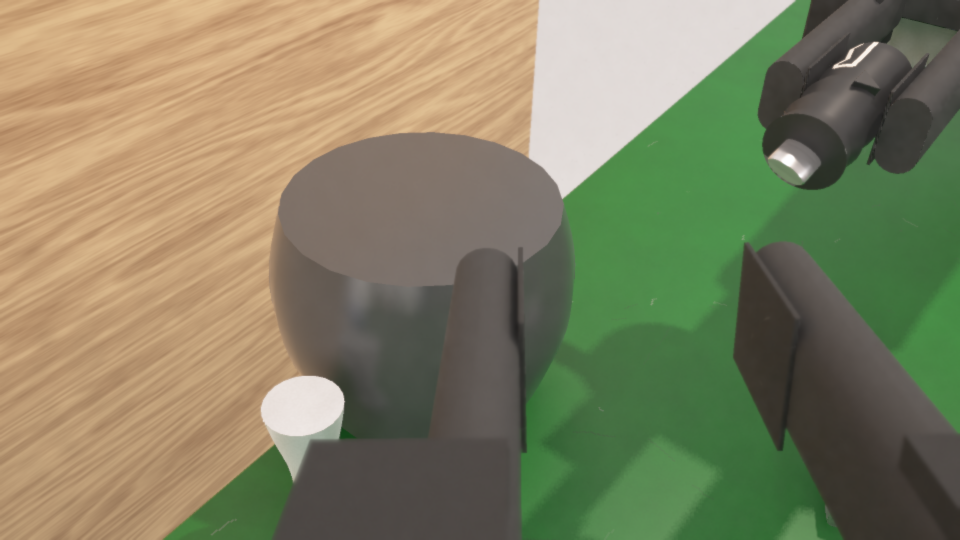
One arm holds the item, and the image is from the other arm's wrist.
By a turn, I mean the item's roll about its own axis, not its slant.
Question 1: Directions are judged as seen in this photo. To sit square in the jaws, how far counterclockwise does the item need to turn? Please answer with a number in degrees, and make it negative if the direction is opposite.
+20
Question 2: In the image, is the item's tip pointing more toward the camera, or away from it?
toward
